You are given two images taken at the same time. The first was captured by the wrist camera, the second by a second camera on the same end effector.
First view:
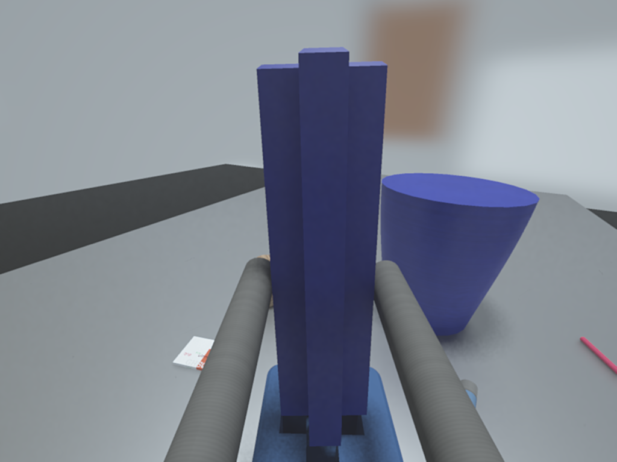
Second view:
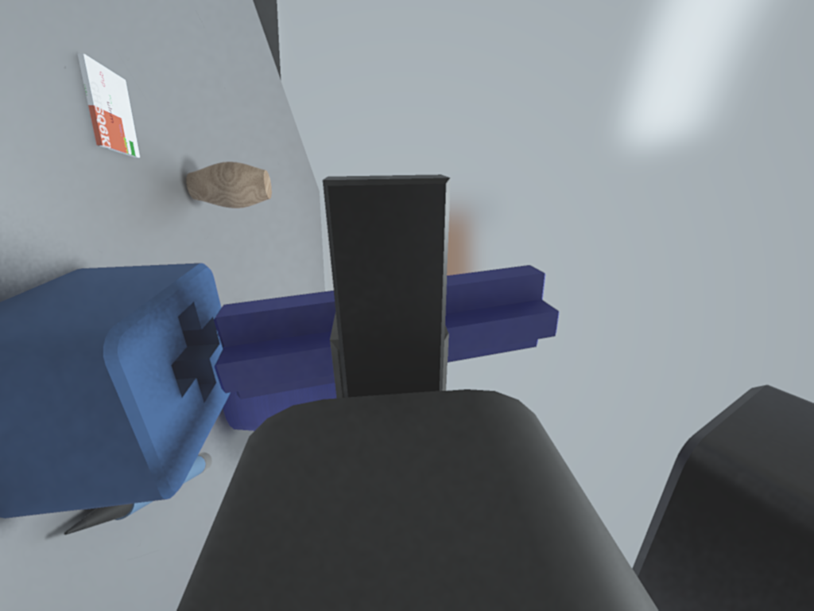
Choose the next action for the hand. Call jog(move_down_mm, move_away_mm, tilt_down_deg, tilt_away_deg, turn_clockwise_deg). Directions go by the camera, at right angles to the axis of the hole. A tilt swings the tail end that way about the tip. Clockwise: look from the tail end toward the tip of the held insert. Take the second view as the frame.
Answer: jog(-0.8, 0.7, 5, -3, 0)
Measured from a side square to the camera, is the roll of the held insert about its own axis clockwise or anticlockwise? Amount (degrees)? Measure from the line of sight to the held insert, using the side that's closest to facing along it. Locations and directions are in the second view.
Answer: 28 degrees anticlockwise
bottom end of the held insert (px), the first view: (323, 404)
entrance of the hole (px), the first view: (321, 418)
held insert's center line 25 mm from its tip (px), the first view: (322, 353)
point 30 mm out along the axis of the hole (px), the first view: (324, 365)
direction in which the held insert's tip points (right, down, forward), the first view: [0.02, 0.95, 0.30]
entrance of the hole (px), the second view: (199, 353)
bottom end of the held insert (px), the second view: (228, 353)
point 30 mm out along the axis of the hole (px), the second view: (288, 346)
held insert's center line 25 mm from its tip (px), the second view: (303, 341)
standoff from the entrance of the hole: 10.0 mm
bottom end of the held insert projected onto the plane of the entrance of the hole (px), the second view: (198, 355)
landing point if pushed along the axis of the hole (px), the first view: (322, 421)
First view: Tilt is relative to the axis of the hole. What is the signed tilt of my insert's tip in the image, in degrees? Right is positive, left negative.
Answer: 3°
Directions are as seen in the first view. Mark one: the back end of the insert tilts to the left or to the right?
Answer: left
